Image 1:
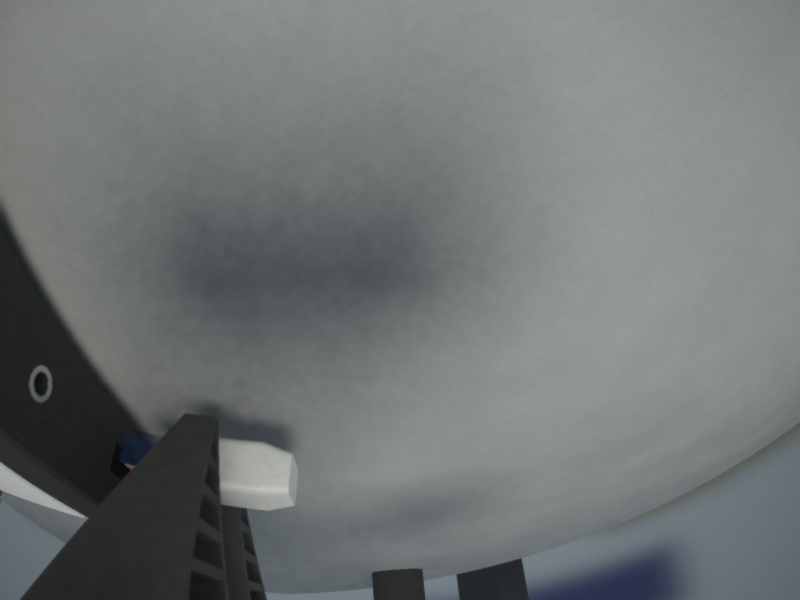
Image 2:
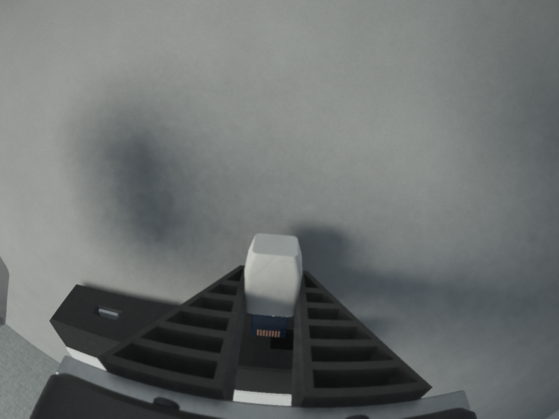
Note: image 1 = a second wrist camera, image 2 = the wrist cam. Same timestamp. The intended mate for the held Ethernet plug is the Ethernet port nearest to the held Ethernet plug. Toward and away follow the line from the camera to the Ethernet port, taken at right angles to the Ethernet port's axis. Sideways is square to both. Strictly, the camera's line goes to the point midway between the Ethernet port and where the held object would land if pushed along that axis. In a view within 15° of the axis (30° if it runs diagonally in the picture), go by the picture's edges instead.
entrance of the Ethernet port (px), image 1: (124, 466)
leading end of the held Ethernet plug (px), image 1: (133, 456)
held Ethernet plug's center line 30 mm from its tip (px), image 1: (256, 476)
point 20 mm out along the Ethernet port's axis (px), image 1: (195, 476)
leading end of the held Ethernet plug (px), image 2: (268, 329)
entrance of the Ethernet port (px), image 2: (287, 341)
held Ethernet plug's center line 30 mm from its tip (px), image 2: (273, 267)
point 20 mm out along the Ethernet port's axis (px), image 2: (293, 306)
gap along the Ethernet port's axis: 6.5 mm
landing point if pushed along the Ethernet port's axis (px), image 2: (267, 339)
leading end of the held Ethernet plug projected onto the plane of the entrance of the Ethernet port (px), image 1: (111, 453)
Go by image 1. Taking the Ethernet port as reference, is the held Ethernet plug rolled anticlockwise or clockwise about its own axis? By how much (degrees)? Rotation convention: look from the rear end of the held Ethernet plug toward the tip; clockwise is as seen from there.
clockwise, 1 degree
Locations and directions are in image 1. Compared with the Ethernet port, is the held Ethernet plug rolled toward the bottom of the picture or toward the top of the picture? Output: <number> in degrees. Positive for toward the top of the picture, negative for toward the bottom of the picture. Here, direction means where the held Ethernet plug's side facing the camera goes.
+1
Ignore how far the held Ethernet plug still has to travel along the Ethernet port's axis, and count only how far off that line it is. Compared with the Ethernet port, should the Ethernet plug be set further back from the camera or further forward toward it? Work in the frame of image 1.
Further back
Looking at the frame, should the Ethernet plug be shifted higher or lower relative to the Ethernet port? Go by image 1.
Lower
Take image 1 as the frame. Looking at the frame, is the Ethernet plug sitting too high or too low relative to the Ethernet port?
Too high
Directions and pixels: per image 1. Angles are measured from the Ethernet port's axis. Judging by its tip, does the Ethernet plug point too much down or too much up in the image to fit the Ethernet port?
up
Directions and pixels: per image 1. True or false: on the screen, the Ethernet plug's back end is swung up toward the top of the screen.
False
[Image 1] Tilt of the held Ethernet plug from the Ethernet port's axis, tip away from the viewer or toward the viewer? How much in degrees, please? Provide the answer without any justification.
away, 1 degree
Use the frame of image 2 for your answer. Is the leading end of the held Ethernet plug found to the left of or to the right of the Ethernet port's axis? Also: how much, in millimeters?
left, 7.3 mm
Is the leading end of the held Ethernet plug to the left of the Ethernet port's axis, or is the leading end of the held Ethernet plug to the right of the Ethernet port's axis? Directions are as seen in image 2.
left
